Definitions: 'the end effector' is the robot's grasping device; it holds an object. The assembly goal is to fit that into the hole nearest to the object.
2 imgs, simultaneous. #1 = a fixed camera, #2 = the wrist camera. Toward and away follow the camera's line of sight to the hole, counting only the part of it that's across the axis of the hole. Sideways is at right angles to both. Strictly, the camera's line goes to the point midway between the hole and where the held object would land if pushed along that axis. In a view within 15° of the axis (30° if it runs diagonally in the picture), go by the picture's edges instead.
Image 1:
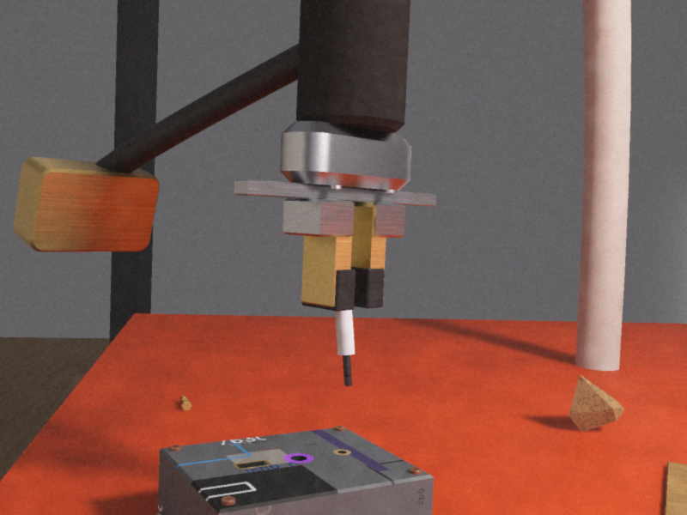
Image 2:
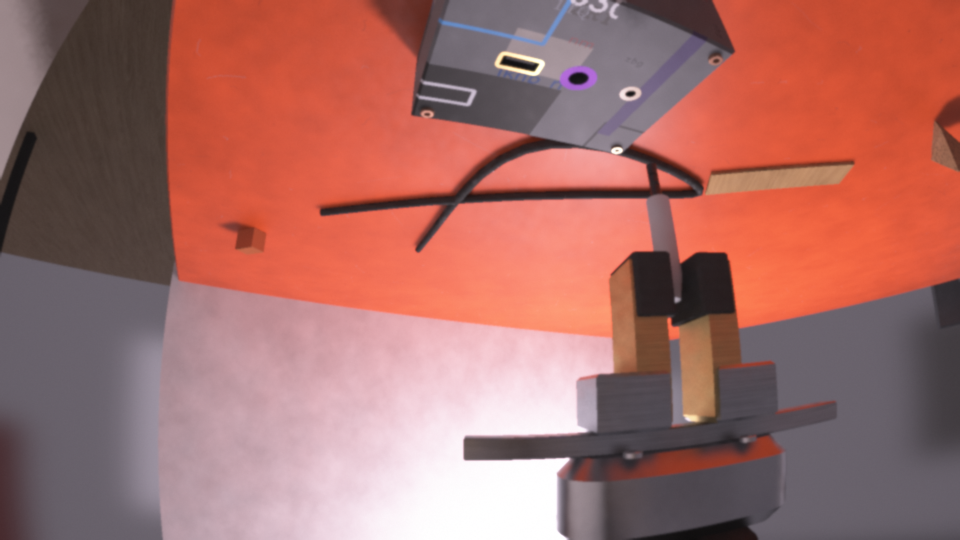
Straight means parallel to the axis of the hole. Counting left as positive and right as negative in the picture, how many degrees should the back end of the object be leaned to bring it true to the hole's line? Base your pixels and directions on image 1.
-6.2°
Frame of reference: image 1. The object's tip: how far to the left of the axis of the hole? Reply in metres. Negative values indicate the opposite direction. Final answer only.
-0.0015
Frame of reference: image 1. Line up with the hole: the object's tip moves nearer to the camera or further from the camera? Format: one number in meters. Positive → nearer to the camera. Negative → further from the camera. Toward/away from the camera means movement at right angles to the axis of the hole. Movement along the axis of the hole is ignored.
0.0016
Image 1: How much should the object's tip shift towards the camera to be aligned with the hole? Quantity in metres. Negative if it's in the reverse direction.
0.0016
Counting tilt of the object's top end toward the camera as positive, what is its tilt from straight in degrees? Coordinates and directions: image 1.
-3.0°
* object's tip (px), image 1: (348, 385)
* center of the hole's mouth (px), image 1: (342, 452)
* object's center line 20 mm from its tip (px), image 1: (345, 340)
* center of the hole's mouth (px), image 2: (630, 93)
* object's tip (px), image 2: (650, 164)
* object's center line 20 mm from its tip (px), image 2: (660, 217)
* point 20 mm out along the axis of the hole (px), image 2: (640, 140)
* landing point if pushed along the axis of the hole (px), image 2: (636, 94)
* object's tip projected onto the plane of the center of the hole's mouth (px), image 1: (345, 451)
